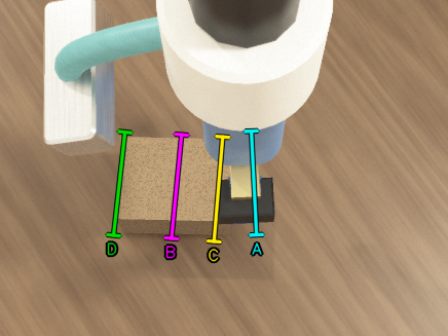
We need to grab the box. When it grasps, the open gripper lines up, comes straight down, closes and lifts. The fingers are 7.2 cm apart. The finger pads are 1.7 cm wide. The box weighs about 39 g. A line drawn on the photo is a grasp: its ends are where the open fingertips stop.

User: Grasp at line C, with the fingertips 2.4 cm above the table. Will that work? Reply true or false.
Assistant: true
